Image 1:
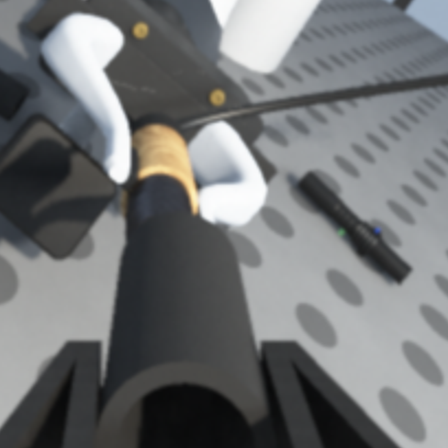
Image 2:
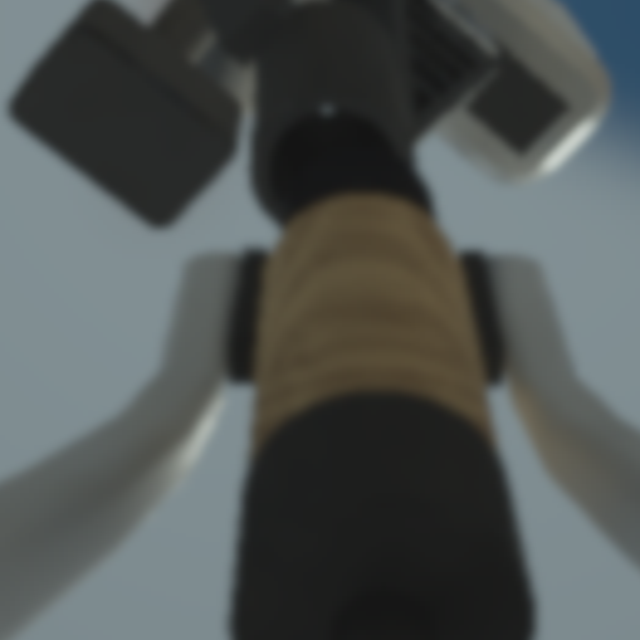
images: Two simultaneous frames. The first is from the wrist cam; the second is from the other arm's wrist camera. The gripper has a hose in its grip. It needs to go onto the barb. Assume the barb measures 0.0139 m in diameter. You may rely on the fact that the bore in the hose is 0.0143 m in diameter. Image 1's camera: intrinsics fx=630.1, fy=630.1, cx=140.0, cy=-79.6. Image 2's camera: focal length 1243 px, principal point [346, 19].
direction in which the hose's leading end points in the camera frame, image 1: [0.04, 0.00, 1.00]
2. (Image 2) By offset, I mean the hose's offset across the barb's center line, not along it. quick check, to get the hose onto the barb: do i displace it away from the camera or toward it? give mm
toward the camera, 5 mm
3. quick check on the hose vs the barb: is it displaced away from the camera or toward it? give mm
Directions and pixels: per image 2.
away from the camera, 5 mm
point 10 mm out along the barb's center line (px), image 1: [163, 273]
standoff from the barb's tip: 19 mm
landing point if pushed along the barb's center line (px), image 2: [334, 254]
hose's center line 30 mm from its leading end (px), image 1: [184, 427]
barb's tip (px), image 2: [358, 200]
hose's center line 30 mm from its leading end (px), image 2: [324, 71]
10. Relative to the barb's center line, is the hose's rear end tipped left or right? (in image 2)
left
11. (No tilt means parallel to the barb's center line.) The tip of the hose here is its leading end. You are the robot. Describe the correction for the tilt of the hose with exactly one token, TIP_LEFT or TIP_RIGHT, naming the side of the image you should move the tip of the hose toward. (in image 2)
TIP_LEFT
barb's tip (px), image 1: [161, 242]
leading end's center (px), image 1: [179, 270]
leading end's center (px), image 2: [333, 170]
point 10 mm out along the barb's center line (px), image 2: [355, 157]
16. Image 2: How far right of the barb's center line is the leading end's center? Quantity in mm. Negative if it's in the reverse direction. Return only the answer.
-2
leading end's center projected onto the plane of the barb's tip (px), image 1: [172, 212]
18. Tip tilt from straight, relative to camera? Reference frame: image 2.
1.6° away from the camera.
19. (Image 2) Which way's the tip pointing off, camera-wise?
Away from the camera.
